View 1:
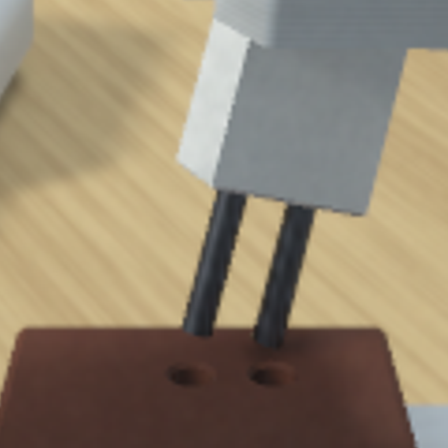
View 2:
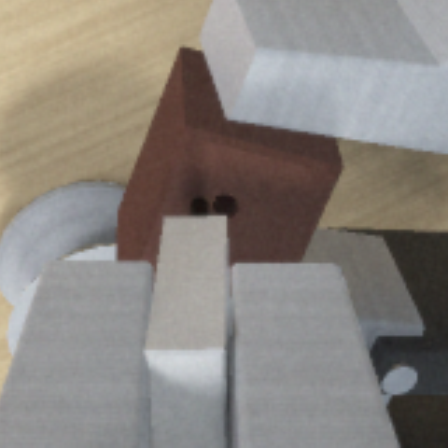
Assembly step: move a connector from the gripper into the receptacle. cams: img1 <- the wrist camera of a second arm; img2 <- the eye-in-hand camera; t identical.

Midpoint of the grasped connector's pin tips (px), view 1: [232, 336]
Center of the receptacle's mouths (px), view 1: [231, 373]
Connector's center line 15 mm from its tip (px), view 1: [291, 106]
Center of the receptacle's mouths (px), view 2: [217, 225]
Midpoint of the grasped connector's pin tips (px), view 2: [200, 229]
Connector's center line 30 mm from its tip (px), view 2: [189, 394]
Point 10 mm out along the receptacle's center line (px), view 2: [223, 296]
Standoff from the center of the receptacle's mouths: 1.4 mm
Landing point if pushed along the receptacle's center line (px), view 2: [200, 220]
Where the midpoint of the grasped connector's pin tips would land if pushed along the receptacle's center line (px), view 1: [232, 358]
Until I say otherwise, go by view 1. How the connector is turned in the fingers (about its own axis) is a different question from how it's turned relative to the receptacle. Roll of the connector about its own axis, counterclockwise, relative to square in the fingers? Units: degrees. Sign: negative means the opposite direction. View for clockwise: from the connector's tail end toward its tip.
3
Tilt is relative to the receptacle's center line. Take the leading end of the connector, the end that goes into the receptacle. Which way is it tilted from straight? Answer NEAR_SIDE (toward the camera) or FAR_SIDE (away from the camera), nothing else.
NEAR_SIDE
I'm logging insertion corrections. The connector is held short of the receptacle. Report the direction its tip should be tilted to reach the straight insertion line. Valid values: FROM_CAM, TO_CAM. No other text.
FROM_CAM
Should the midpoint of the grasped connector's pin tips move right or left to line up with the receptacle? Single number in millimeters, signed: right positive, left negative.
0.0
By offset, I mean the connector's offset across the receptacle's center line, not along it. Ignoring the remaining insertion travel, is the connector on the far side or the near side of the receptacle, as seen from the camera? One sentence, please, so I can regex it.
It is on the far side.
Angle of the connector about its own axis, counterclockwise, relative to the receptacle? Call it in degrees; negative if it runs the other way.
21
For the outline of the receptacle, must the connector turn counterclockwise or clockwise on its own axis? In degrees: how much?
Clockwise, 21°
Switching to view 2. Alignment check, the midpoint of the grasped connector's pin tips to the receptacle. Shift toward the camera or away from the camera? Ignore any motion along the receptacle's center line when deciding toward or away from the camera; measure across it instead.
Away
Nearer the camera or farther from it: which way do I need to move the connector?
Farther from it.
